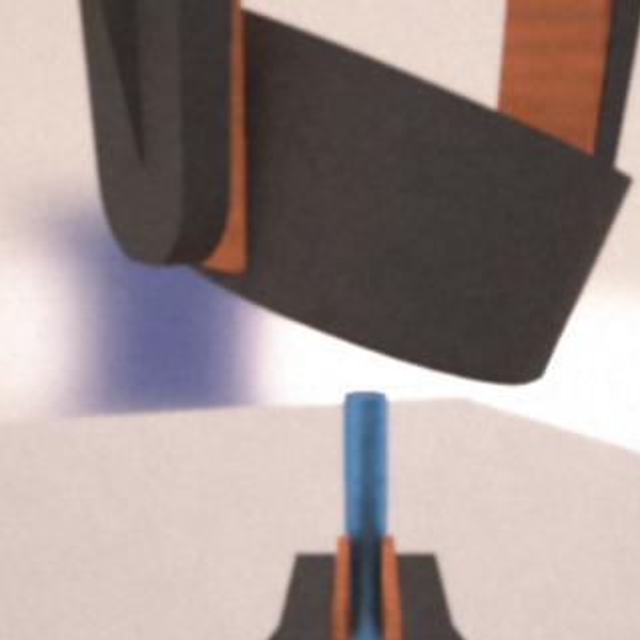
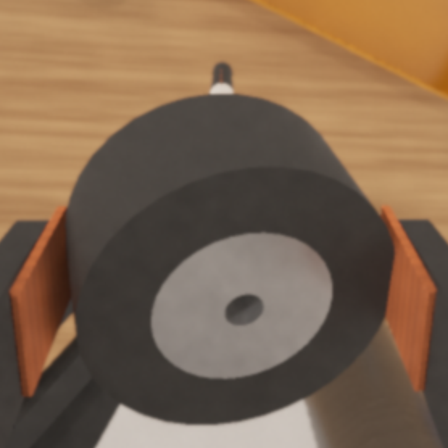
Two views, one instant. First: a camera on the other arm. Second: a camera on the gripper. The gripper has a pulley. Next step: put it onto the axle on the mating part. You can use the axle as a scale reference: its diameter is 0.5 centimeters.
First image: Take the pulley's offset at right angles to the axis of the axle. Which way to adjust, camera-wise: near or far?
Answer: Far.

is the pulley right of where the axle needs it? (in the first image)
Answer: no

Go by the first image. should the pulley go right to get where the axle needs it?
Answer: yes

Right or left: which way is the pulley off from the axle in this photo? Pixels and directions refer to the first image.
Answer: It's off to the left.

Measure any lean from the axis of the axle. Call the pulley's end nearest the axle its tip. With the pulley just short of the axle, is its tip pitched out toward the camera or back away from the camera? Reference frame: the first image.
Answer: Back away from the camera

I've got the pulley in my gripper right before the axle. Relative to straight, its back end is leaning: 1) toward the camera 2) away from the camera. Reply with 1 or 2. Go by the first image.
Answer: 1

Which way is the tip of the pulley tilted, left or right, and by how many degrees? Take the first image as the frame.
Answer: Left, 20.2 degrees

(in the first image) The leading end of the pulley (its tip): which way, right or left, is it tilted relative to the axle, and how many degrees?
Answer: Left, 20.2°

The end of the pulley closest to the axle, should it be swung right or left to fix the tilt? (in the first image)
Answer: It should be swung right.
